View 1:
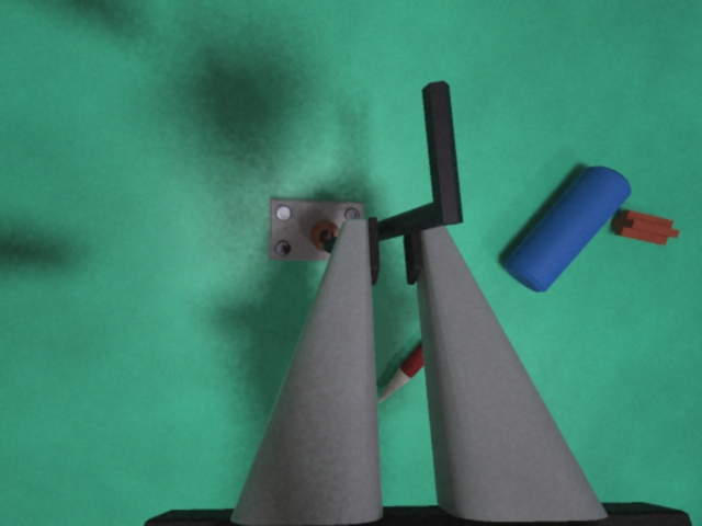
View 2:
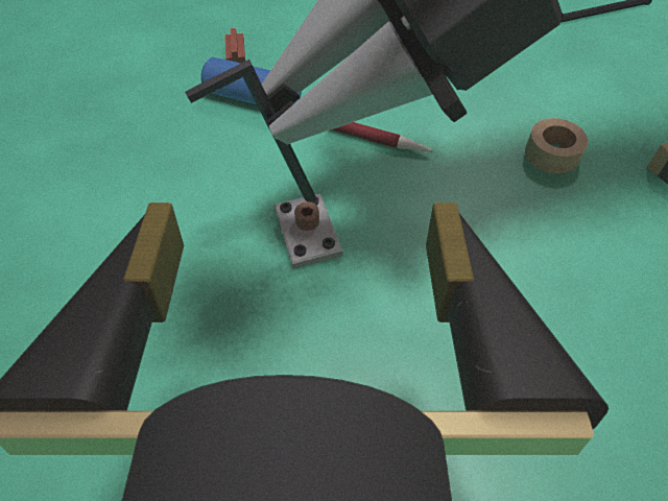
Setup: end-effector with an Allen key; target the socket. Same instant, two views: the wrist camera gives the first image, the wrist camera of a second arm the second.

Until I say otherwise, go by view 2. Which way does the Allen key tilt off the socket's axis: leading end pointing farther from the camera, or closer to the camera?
closer
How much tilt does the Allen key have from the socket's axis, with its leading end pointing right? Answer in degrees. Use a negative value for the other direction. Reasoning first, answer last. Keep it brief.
Leading end at (310, 198)
50 mm back along its center line: (268, 114)
If it were straight, that would be at (304, 118)
The difference has a component of 35.8 px left
At about 2.42 px/mm, that's 35.8 / 2.42 = 14.8 mm
Its back end leans asin(14.8 / 50) = 17° that way, so its leading end points right
Answer: 17
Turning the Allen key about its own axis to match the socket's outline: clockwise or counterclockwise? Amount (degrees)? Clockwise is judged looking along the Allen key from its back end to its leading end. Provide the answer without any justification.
clockwise, 4°
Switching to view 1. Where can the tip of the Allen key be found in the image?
(328, 246)
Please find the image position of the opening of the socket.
(326, 237)
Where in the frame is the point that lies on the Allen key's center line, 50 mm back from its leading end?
(393, 226)
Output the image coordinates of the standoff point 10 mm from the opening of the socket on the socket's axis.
(330, 240)
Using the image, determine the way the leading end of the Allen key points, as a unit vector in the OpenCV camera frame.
[-0.37, 0.06, 0.93]
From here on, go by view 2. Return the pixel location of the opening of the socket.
(306, 211)
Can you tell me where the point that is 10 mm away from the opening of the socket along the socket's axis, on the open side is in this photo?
(305, 198)
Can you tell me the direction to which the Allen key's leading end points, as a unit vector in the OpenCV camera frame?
[0.32, 0.65, 0.69]
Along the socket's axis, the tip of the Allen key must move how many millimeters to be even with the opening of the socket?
9.1 mm
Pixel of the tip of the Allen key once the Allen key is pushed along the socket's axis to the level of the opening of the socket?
(311, 210)
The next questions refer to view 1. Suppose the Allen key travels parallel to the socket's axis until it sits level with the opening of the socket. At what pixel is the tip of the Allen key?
(325, 242)
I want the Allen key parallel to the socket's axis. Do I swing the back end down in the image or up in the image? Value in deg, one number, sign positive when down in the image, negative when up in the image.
14
